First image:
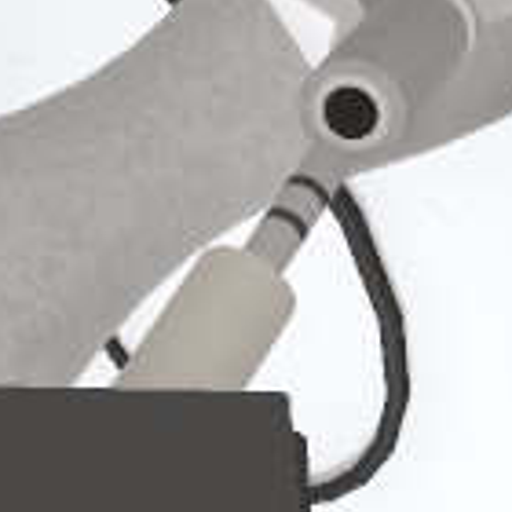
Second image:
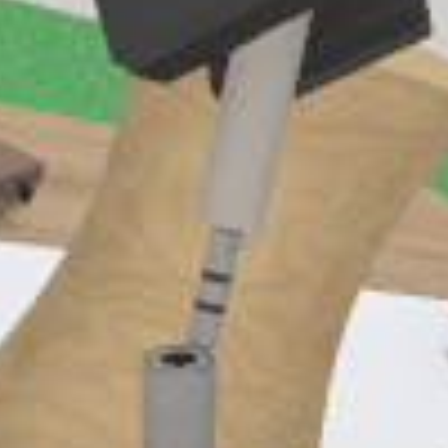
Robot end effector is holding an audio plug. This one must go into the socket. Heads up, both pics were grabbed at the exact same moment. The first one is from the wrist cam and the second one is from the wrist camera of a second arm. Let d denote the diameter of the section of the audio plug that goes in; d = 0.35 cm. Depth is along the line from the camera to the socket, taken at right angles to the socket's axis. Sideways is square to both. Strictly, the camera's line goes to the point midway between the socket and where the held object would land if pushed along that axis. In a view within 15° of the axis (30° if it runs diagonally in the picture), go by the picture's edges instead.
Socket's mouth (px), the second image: (178, 359)
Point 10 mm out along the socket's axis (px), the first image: (298, 172)
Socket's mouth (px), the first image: (350, 112)
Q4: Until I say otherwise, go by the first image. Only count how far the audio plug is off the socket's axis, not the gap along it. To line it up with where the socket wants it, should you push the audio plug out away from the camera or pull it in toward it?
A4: Pull in
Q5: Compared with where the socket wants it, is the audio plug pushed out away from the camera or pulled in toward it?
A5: Pushed out
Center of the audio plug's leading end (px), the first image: (332, 155)
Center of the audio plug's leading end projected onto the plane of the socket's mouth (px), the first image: (335, 152)
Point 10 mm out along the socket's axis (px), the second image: (178, 274)
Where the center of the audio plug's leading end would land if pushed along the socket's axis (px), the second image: (201, 350)
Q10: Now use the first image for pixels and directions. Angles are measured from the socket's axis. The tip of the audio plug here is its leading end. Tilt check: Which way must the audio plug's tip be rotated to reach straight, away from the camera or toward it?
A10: The tip must be rotated 17° away from the camera.
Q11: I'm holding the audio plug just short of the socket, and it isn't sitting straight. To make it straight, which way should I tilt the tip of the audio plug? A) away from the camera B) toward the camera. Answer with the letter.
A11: A
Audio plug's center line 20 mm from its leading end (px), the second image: (239, 174)
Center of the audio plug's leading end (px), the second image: (201, 346)
